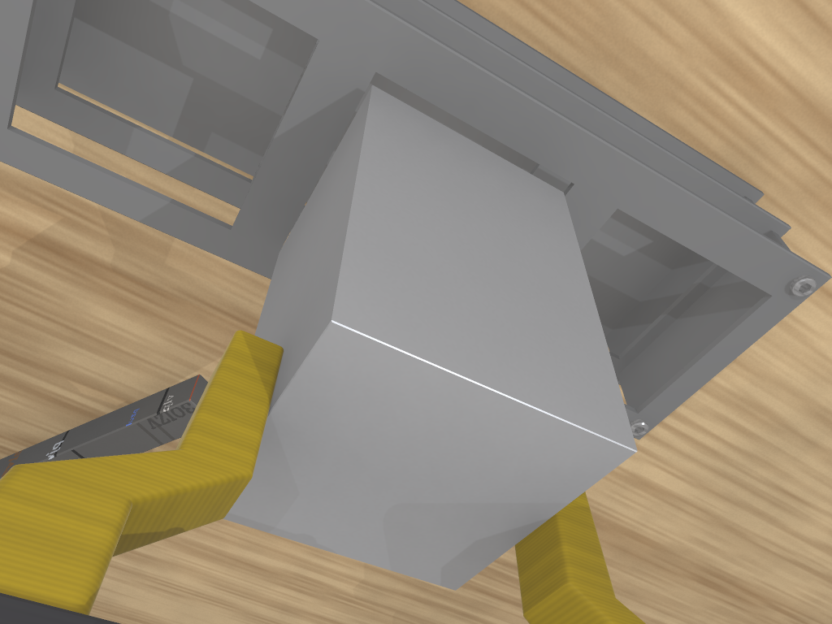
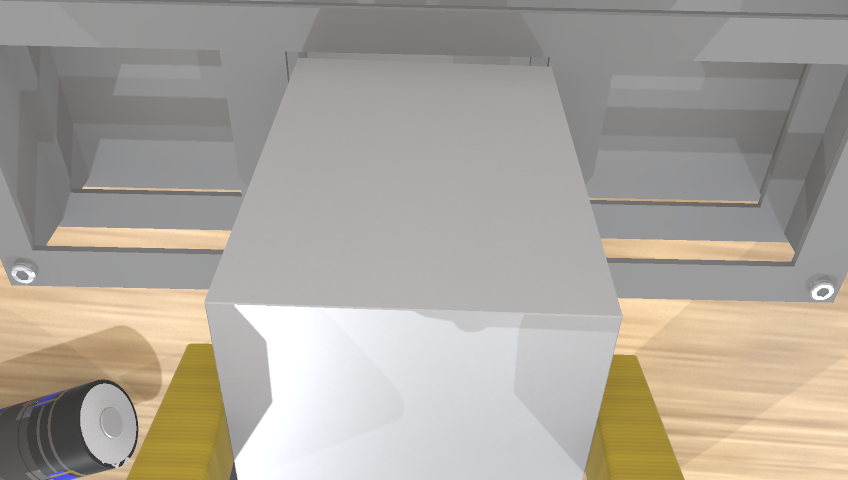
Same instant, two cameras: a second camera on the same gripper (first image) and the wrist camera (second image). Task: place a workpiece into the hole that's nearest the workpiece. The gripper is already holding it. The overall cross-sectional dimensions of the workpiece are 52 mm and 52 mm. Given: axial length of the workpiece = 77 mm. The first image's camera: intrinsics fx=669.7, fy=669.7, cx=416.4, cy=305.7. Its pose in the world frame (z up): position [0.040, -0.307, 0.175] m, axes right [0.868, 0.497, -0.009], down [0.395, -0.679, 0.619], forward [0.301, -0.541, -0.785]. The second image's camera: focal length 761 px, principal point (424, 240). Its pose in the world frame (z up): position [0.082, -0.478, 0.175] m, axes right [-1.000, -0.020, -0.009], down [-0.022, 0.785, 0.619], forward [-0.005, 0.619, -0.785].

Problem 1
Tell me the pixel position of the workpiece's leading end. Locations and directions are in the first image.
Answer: (415, 223)

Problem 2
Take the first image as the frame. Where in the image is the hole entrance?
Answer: (421, 219)

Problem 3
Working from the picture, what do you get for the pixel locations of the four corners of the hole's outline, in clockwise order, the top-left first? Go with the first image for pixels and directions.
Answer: (375, 71), (574, 184), (456, 331), (279, 252)

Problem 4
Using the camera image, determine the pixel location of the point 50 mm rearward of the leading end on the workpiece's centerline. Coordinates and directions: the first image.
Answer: (410, 366)

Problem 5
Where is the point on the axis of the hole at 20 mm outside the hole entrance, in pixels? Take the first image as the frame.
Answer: (421, 264)

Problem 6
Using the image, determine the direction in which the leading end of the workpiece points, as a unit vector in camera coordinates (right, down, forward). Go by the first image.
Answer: [0.02, -0.65, 0.76]

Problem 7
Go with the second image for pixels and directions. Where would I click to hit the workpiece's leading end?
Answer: (421, 170)

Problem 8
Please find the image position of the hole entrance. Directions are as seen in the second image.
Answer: (415, 166)

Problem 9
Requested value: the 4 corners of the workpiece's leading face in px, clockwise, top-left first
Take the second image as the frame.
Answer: (298, 57), (551, 66), (524, 265), (312, 258)

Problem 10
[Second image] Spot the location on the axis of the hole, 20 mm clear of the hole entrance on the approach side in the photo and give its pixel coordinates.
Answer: (414, 218)

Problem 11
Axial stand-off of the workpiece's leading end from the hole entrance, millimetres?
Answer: 2 mm

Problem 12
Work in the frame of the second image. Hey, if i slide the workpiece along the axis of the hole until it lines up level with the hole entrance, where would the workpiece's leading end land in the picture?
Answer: (421, 165)

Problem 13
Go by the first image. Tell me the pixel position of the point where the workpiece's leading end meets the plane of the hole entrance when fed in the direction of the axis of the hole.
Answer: (416, 218)

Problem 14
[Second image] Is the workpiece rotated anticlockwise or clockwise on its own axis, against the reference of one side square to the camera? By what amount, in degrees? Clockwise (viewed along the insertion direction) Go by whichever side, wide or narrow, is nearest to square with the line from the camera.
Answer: Anticlockwise, 1 degree

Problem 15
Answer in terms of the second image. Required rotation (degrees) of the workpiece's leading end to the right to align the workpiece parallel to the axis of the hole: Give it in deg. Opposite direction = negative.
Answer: -1

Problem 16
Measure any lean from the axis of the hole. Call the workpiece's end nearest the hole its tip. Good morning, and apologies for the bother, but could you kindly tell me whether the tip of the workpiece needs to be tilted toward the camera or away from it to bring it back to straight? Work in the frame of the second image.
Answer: Toward

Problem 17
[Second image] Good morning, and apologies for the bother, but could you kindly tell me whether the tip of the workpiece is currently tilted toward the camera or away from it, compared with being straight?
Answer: Away

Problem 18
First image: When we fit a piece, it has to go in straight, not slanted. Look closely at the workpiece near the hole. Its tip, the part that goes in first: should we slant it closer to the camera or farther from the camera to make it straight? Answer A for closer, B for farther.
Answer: B

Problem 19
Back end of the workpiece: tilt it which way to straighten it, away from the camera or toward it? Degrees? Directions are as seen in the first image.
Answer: Toward the camera, 2°
